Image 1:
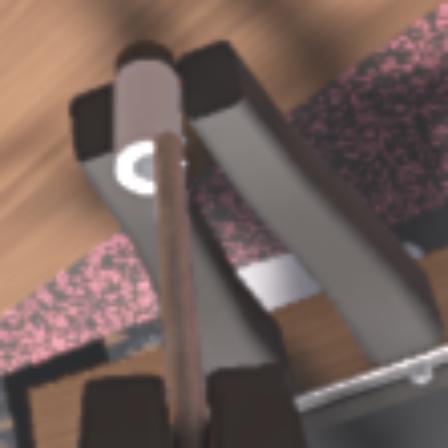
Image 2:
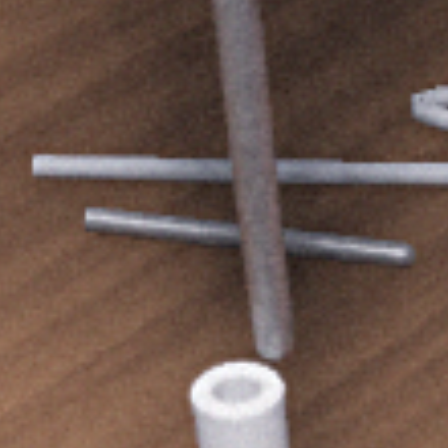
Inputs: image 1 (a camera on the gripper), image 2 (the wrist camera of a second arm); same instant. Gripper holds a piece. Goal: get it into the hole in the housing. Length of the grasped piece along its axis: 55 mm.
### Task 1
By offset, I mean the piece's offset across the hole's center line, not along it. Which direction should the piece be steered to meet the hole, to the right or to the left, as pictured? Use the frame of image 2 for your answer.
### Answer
It should be steered to the left.
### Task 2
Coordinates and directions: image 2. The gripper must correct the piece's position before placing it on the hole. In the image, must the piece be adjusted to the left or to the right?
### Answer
To the left
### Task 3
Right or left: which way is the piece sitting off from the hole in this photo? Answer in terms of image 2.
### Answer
right
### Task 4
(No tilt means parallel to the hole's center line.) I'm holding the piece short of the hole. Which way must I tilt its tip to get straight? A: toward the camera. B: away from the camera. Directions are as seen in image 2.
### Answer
A
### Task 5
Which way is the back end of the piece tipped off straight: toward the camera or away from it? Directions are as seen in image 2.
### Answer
The back end is tipped toward the camera.
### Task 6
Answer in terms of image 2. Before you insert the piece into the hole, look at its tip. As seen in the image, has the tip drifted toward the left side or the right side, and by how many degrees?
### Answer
The right side, 2 degrees
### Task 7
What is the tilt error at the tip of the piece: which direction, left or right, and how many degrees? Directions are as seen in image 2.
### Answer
Right, 2°
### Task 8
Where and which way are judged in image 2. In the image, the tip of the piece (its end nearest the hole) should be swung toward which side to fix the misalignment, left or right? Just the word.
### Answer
left
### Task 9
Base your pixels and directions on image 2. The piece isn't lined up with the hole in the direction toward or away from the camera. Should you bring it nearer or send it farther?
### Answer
Nearer
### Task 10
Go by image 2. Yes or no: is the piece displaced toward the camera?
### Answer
No
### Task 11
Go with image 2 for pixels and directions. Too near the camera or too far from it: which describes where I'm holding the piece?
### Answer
Too far from it.
